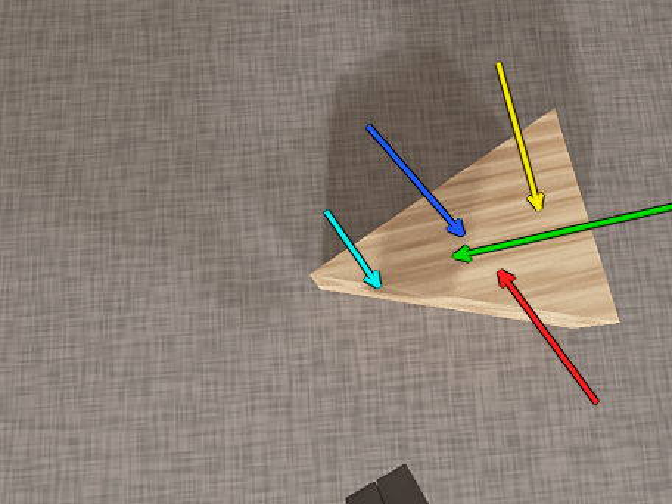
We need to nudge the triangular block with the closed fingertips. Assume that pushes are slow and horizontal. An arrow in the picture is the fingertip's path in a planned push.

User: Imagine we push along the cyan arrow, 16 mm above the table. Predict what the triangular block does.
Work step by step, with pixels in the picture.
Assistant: The push goes from [327, 212] to [377, 285].
In the picture, it goes mostly down.
The center of mass is at [482, 244].
The push's line passes left of the center of mass.
Pushing down, left of the center of mass, turns it counterclockwise.
Answer: It slides, and turns counterclockwise by about 30° (seen from above).
